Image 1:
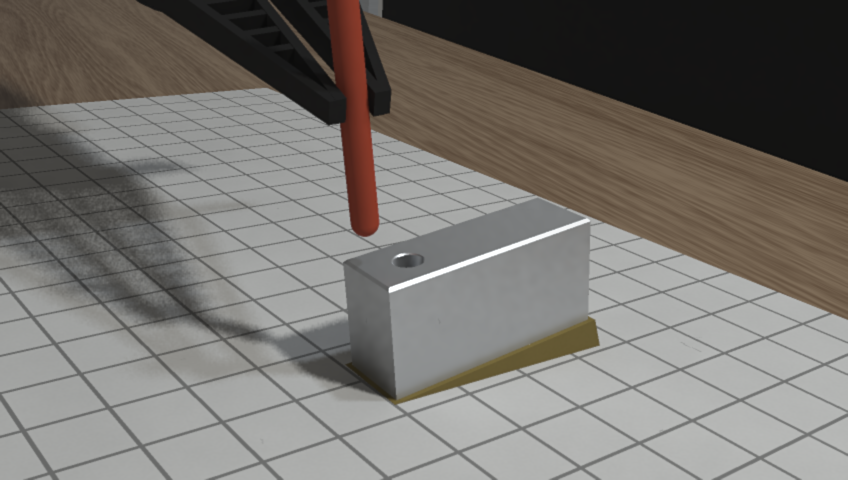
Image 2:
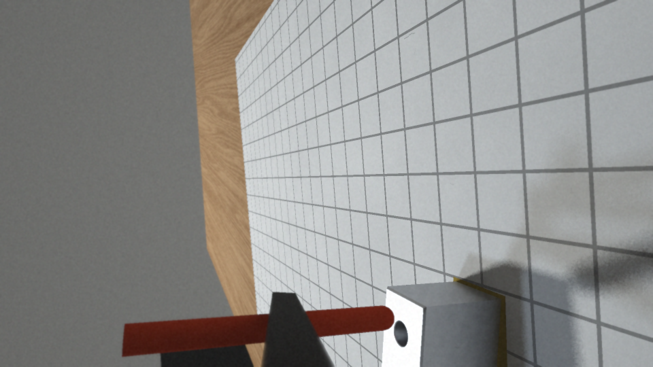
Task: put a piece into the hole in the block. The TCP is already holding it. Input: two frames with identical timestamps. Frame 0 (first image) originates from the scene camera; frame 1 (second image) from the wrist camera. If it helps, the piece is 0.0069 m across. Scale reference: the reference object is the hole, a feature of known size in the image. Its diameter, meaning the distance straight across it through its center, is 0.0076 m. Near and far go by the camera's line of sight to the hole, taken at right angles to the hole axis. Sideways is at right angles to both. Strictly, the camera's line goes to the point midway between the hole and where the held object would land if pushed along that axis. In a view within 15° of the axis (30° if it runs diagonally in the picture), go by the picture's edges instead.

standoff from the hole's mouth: 7.1 mm
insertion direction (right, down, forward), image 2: [0.91, 0.04, 0.40]
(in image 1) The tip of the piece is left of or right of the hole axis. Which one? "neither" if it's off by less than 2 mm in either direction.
left
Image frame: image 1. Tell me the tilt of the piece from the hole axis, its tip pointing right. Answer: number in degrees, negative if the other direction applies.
1
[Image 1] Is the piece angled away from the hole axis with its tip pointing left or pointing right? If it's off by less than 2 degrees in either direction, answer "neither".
neither
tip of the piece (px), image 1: (366, 235)
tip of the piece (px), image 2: (392, 317)
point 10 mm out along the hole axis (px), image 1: (405, 222)
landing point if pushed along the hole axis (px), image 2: (412, 314)
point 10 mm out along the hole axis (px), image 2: (373, 337)
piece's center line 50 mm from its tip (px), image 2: (218, 332)
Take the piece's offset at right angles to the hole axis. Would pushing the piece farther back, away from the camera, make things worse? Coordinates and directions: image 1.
Yes
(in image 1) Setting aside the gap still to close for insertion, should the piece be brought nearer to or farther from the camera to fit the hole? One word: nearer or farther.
nearer
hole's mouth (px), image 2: (400, 333)
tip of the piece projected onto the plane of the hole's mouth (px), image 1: (368, 262)
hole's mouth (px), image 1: (408, 260)
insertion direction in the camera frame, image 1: [0.05, 0.91, 0.41]
